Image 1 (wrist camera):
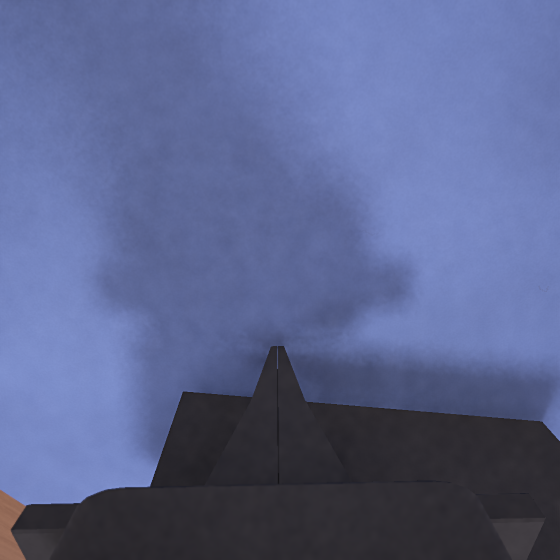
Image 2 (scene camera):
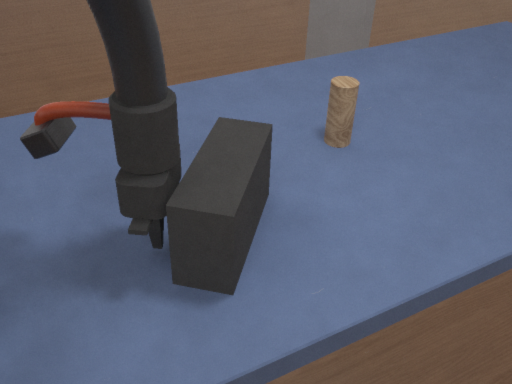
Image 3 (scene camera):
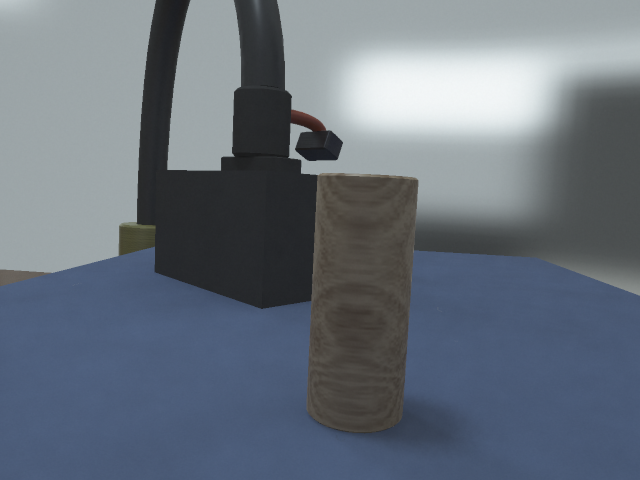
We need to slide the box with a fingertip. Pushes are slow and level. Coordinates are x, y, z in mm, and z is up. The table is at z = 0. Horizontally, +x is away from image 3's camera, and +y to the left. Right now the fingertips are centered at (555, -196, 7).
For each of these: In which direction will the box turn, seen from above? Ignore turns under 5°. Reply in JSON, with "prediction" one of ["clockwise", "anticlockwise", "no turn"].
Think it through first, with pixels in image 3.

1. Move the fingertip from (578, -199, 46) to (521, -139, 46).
Center of mass: (233, 229)
Path: (263, 224) to (191, 224)
Looking along the push, its line passes 59 mm right of the center of mass.
Pushing on the right turns it counterclockwise.
Answer: {"prediction": "anticlockwise"}
